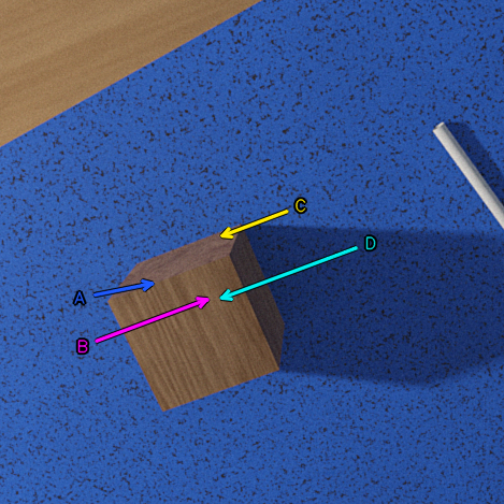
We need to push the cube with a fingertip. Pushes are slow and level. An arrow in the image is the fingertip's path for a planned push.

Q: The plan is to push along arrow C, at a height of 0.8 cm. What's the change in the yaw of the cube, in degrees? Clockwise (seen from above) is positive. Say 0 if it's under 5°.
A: -33

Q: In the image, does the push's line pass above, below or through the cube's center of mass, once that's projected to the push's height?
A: Above it

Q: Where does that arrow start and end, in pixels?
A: From (286, 211) to (222, 235)
